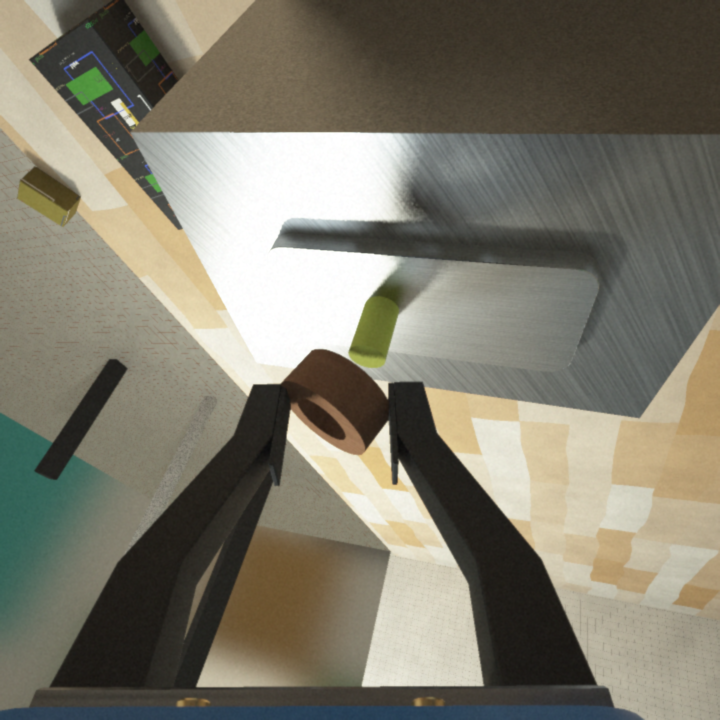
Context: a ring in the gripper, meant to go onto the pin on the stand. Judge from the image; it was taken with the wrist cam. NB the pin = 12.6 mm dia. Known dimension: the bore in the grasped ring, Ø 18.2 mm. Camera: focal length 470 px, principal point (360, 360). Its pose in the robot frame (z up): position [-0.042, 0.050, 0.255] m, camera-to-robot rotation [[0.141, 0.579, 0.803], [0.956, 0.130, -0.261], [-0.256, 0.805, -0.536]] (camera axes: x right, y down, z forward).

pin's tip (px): (366, 357)
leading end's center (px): (349, 385)
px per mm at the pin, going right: 3.1
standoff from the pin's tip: 13.5 mm
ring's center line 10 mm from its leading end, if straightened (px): (339, 414)
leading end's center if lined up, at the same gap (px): (355, 391)
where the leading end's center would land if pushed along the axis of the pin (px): (360, 350)
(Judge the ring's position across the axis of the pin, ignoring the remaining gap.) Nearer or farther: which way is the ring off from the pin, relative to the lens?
Nearer
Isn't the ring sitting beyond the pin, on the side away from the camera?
No
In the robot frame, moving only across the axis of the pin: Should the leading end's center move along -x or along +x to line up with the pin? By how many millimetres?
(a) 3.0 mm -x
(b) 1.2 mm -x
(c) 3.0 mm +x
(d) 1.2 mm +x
c
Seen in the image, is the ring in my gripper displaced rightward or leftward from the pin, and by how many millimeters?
Leftward, 2.6 mm
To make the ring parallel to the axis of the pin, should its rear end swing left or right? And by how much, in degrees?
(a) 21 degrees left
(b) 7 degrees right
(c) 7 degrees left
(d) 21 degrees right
d
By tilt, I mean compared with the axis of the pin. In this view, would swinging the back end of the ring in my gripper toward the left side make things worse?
Yes
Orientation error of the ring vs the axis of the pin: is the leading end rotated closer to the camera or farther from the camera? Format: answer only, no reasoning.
closer
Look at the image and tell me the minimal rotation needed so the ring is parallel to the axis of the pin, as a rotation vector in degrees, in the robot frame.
[-21, 2, 0]
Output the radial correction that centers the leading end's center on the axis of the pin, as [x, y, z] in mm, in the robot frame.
[3.0, 1.8, 0.0]
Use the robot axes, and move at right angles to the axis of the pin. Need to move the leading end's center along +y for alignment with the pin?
yes
